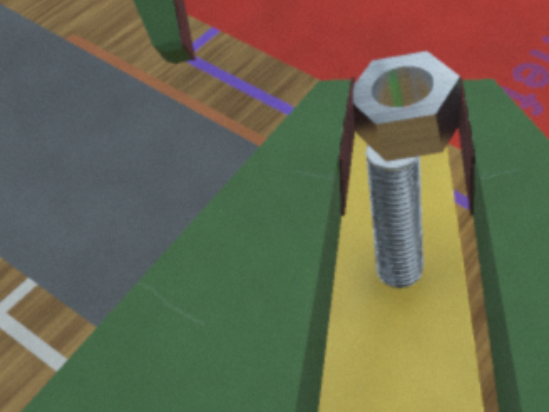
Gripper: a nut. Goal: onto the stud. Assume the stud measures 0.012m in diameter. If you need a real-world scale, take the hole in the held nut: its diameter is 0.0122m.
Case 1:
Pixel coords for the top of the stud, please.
(392, 148)
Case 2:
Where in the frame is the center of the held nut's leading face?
(411, 125)
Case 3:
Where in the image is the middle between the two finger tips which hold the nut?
(406, 101)
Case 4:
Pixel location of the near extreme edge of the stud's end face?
(393, 168)
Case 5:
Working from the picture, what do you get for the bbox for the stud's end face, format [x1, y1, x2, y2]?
[366, 128, 418, 168]
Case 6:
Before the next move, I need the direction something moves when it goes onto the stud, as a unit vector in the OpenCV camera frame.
[0.02, 0.69, 0.72]
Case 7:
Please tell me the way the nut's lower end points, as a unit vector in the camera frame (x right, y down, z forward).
[0.16, 0.75, 0.65]
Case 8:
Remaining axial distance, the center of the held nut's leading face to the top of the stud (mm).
15 mm
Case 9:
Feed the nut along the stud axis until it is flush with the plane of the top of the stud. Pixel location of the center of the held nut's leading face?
(413, 174)
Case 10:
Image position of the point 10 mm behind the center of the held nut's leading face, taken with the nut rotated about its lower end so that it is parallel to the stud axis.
(409, 89)
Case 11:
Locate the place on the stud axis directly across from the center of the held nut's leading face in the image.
(389, 98)
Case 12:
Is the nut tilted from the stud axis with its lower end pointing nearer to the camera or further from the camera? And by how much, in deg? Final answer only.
nearer, 6 degrees
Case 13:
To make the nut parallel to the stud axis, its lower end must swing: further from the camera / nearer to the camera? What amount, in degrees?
further, 6 degrees
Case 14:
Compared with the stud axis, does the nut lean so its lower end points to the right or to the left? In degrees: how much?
right, 8 degrees
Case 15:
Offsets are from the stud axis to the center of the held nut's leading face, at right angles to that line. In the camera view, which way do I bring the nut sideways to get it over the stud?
To the left
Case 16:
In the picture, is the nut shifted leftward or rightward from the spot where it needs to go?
It's shifted rightward.
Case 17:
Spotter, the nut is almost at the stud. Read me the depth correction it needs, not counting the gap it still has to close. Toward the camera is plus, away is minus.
-8 mm
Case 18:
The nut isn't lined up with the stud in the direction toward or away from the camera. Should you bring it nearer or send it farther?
Farther
